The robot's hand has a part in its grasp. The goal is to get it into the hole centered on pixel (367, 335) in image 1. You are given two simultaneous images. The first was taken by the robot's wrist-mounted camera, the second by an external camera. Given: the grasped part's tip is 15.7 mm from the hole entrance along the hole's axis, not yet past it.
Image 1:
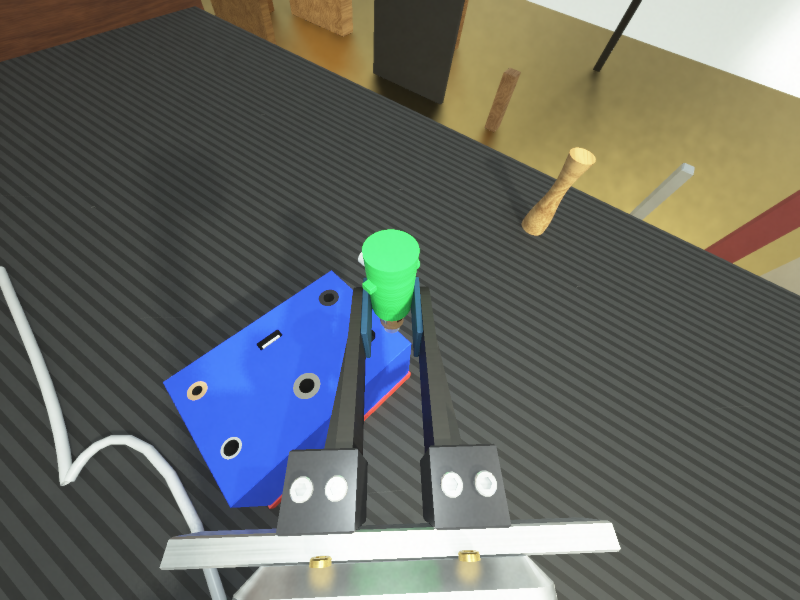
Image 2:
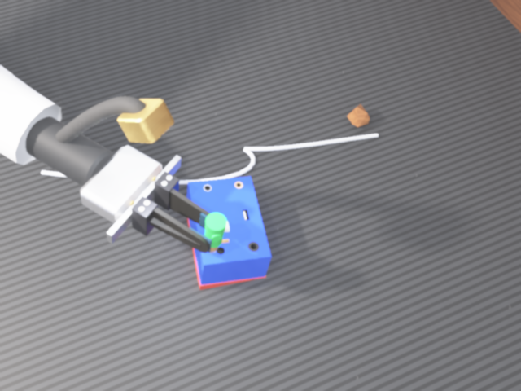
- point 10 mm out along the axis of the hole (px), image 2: (221, 245)
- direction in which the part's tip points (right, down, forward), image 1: [-0.02, 0.56, 0.83]
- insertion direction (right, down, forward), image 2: [-0.15, 0.56, 0.81]
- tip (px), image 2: (211, 250)
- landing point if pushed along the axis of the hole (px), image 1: (392, 341)
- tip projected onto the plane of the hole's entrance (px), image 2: (210, 258)
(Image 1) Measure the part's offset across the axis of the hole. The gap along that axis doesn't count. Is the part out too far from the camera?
No
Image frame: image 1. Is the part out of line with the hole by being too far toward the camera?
Yes
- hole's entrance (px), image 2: (220, 250)
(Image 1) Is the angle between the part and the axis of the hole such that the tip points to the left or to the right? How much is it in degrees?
0 degrees
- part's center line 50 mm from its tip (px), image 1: (390, 252)
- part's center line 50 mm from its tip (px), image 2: (216, 222)
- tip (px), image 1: (391, 326)
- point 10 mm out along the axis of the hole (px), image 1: (365, 326)
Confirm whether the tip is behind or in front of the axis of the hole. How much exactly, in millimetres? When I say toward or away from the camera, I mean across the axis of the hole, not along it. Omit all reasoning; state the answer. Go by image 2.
in front, 10.4 mm
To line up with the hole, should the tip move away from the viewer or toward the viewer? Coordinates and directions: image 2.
away
